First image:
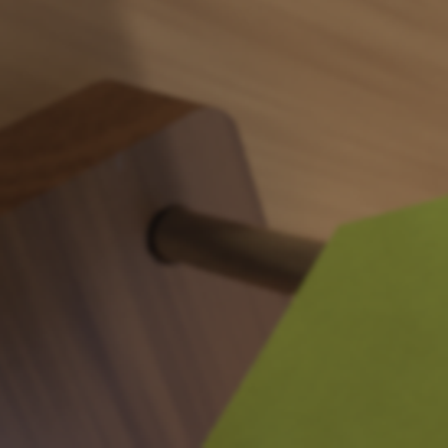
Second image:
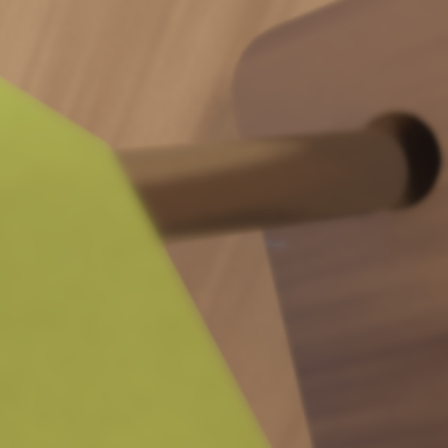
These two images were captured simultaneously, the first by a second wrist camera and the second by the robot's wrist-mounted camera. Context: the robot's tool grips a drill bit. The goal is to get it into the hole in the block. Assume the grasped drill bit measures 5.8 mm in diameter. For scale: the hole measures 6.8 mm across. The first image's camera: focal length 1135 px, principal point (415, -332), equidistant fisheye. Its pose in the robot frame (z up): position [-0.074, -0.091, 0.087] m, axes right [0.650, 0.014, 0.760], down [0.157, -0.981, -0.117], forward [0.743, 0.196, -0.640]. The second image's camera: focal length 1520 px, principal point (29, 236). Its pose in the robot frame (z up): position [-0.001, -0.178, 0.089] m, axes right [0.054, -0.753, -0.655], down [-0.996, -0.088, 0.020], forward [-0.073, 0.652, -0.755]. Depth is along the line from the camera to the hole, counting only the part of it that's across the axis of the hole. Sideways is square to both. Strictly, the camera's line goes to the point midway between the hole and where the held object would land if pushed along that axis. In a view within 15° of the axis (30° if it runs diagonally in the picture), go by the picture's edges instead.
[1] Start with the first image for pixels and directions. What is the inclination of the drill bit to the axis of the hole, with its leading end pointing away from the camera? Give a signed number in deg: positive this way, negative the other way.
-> 7.4
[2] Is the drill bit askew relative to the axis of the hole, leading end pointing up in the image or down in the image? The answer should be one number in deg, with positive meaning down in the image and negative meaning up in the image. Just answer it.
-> 3.2
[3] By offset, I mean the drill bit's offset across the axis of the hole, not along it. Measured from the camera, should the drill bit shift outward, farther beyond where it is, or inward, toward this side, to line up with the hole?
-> Outward
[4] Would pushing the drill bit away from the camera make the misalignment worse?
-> No
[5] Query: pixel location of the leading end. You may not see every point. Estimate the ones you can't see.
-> (176, 234)
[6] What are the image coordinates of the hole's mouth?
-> (172, 234)
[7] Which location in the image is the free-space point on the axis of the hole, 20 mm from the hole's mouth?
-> (306, 284)
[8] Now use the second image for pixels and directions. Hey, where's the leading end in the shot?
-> (374, 170)
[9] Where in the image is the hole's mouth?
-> (394, 160)
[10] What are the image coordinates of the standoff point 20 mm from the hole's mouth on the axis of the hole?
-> (233, 154)
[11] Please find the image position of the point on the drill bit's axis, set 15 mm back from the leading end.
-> (233, 187)
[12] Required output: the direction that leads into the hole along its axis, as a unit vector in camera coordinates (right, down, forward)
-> [0.66, -0.02, 0.76]
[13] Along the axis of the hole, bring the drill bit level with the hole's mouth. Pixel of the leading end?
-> (385, 170)
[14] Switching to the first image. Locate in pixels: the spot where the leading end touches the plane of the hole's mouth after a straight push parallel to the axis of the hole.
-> (167, 230)
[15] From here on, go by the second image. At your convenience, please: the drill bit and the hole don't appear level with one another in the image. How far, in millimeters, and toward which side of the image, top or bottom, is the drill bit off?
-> Toward the bottom, 0.7 mm
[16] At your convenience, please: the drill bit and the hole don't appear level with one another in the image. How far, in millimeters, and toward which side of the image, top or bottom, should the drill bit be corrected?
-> Toward the top, 0.7 mm
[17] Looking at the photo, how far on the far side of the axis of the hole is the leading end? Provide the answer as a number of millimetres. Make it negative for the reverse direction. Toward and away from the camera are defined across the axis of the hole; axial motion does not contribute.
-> 0.6
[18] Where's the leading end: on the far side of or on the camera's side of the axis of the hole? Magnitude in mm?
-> 0.6 mm to the far side
